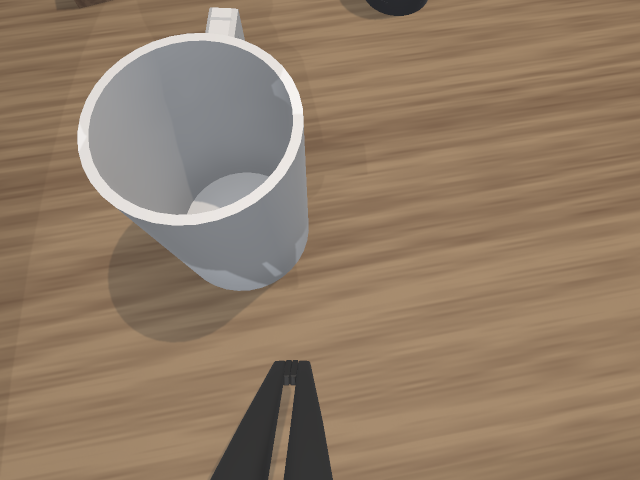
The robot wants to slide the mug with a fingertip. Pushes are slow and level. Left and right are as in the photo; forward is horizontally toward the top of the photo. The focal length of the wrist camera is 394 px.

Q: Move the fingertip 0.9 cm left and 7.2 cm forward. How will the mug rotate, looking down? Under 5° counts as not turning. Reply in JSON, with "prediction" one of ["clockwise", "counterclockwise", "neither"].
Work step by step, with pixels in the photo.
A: The push goes from (292, 364) to (277, 209).
In the photo, it goes mostly up.
The center of mass is at (229, 182). Projected to the push's height, it's at (232, 188).
The push's line passes right of the center of mass.
Pushing up, right of the center of mass, turns it counterclockwise.
Answer: {"prediction": "counterclockwise"}
